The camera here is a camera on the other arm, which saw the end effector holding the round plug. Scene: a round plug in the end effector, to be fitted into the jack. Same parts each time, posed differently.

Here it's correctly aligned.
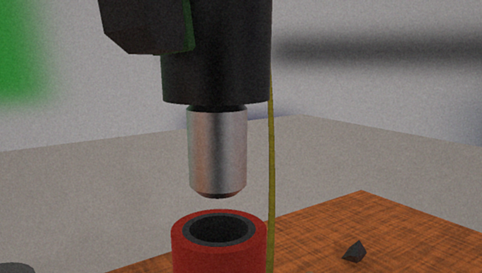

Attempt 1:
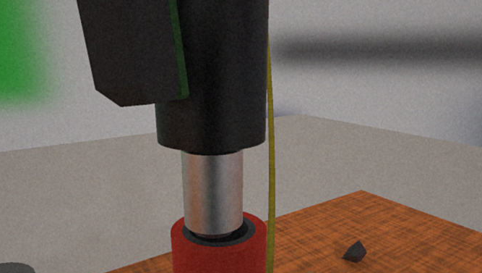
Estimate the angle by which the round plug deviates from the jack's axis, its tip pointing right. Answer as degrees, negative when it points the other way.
0
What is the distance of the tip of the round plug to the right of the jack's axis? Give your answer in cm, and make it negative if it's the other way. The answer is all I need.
-0.08
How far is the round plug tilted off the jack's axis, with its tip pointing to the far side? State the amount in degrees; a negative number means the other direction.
0
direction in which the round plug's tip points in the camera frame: [0.00, 0.95, 0.31]

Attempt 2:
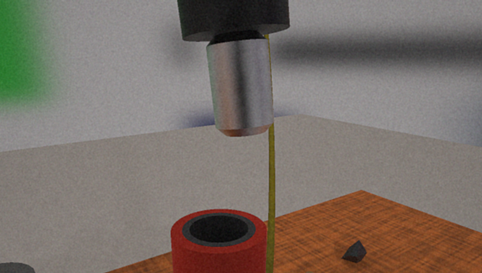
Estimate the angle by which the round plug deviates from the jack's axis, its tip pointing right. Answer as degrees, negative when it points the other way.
+6
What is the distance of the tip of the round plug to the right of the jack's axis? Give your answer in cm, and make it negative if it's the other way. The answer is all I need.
+0.42
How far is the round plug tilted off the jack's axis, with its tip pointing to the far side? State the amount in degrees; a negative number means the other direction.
-2
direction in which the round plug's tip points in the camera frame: [0.11, 0.96, 0.27]

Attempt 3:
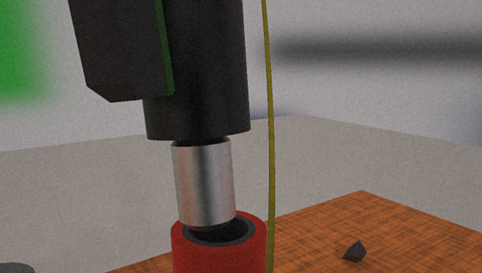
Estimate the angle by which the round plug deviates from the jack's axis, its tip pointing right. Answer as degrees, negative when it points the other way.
+4
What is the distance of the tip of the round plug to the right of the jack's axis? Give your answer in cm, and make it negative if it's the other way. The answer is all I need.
-0.16
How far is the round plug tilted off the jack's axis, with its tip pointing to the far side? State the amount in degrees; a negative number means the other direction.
-6
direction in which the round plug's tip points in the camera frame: [0.08, 0.97, 0.22]

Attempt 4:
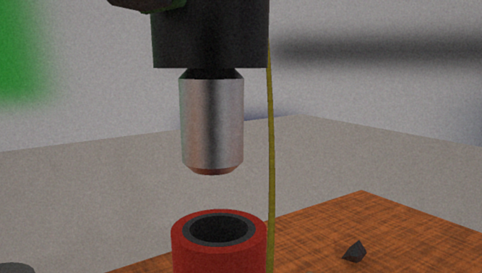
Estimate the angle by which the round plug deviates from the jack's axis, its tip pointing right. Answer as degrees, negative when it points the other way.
0
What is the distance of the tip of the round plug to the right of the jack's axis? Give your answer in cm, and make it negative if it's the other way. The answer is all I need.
-0.07
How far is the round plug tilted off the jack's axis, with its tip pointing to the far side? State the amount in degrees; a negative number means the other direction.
-1
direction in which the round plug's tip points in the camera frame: [0.00, 0.95, 0.30]

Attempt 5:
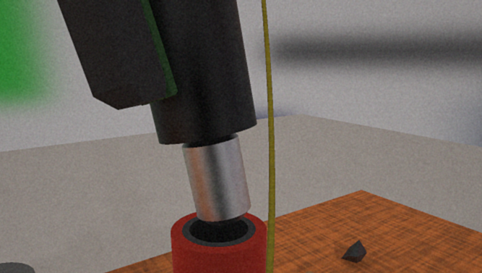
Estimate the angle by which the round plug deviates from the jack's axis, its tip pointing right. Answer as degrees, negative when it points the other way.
+10
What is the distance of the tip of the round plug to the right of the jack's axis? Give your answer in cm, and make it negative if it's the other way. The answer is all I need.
+0.11
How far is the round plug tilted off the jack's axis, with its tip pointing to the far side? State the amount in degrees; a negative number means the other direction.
-4
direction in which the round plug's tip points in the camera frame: [0.18, 0.95, 0.25]

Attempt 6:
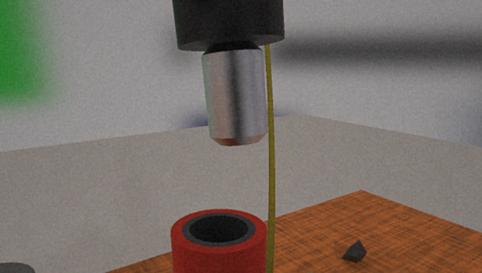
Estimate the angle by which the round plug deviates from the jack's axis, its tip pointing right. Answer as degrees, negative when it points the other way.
+5
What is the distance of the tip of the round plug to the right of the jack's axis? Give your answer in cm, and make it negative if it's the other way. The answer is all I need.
+0.33
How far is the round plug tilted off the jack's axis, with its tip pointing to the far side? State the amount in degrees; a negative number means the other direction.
-4
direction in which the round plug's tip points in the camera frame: [0.09, 0.97, 0.24]

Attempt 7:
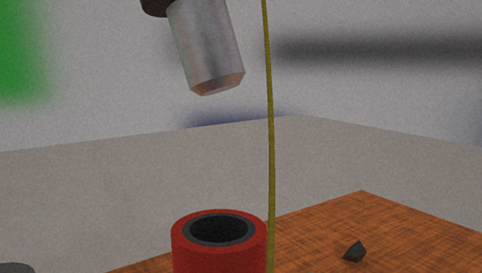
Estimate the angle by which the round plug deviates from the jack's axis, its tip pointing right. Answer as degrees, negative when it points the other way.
+16
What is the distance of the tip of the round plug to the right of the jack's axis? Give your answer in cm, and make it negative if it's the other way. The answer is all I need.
+0.05
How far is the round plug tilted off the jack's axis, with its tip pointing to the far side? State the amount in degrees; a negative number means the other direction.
-11
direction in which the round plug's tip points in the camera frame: [0.28, 0.95, 0.13]
